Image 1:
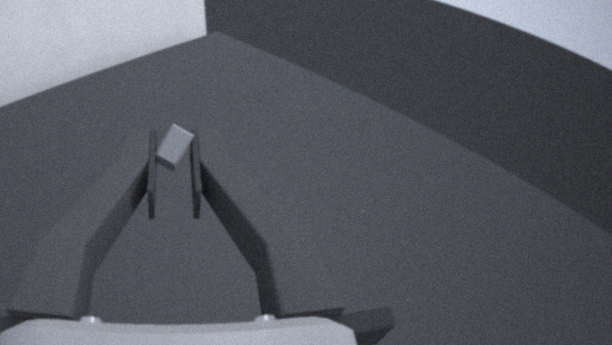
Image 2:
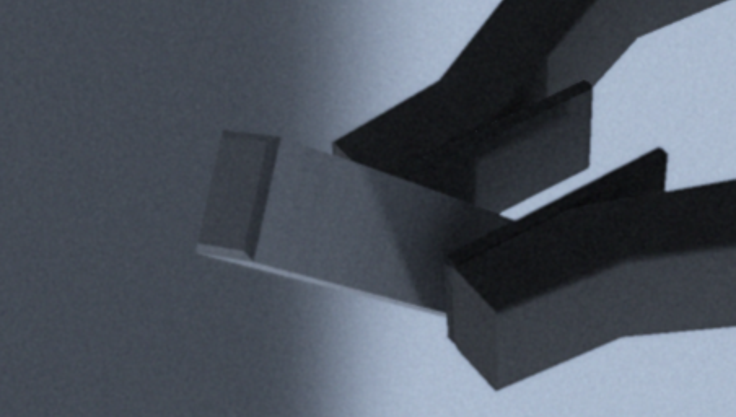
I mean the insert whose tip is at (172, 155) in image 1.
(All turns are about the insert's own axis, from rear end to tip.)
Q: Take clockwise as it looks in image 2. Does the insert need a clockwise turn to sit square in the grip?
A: yes
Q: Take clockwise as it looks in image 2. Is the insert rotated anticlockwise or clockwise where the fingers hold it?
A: anticlockwise
